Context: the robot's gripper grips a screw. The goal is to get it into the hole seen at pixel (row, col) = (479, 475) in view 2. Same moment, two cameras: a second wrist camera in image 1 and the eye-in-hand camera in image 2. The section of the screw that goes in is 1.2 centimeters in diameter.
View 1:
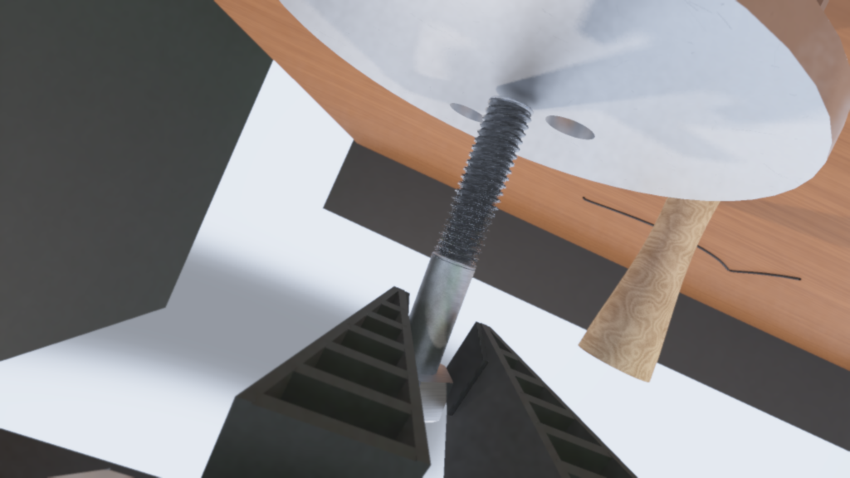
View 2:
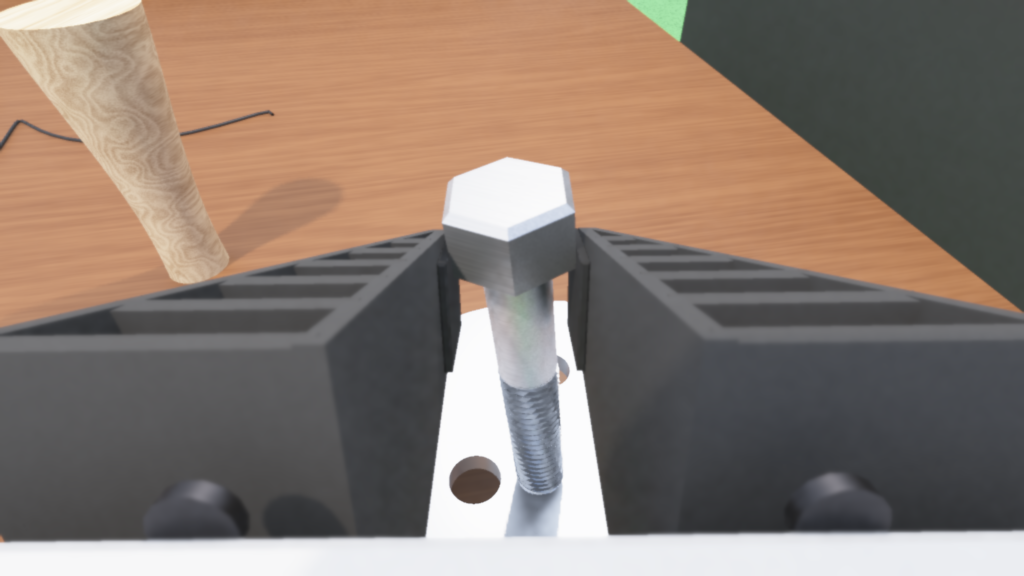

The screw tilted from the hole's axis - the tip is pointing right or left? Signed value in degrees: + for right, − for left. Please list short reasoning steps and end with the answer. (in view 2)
Tip at (540,473)
50 mm back along its center line: (523,333)
If it were straight, that would be at (546,332)
The difference has a component of 22.5 px left
At about 5.45 px/mm, that's 22.5 / 5.45 = 4.1 mm
Its back end leans asin(4.1 / 50) = 5° that way, so its tip points right
Answer: 5
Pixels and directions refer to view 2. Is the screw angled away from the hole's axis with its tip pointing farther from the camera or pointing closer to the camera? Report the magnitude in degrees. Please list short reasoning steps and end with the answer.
If it were straight, the screw would be seen about 29° from end-on
It's seen about 29° from end-on
Its back end leans 29 - 29 = 0°
Answer: 0 deg
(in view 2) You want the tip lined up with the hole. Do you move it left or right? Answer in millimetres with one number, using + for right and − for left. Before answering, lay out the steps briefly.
Tip at (540,473), hole at (475,479)
Gap along the axis ≈ 1.7 mm
Pushed straight in, it lands at (540,476)
Its miss has a component of 65.0 px right
Scale that way ≈ 4.06 px/mm
Offset = 65.0 / 4.06 = 16.0 mm
Answer: -16.0
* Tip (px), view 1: (511,105)
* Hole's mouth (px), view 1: (569,127)
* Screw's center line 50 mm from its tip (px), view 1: (441,293)
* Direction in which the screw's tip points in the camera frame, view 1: [0.34, -0.94, -0.06]
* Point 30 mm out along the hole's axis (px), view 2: (466,405)
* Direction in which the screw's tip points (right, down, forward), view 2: [0.09, 0.74, 0.67]
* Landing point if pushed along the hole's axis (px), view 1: (514,98)
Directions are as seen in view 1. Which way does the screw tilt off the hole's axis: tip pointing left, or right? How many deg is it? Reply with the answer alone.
Left, 5 deg
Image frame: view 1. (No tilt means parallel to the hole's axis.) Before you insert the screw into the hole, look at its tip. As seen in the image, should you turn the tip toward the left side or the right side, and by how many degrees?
The right side, 5 degrees
